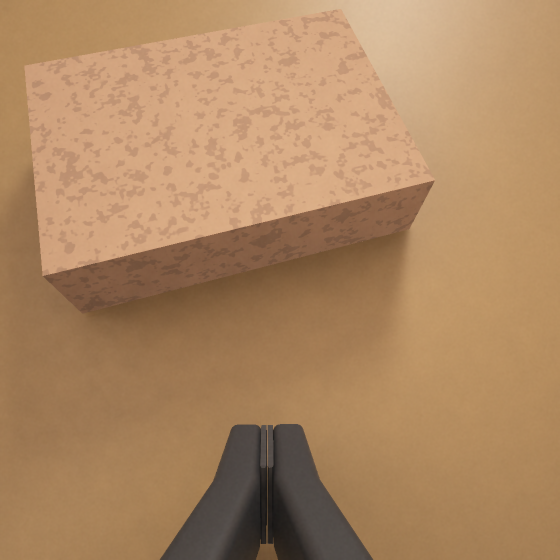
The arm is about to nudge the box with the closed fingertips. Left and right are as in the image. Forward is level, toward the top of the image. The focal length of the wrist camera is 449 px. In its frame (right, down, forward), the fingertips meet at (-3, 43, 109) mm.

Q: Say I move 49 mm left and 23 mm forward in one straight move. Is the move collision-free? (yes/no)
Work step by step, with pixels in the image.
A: Path of the gripper's tip: (267, 459) to (82, 364)
Height above the table: 11 mm to 11 mm
Nothing is in the way.
Answer: yes
